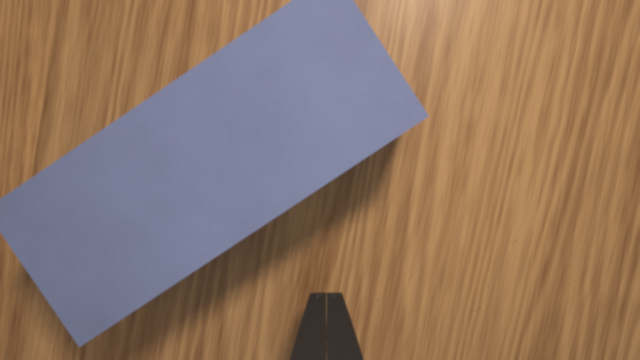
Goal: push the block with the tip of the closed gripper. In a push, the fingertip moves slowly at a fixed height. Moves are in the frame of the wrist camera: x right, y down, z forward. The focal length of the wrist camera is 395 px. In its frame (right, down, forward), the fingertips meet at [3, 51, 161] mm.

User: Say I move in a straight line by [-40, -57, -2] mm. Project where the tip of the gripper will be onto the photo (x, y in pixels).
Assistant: [227, 165]

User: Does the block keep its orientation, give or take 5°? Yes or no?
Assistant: Yes
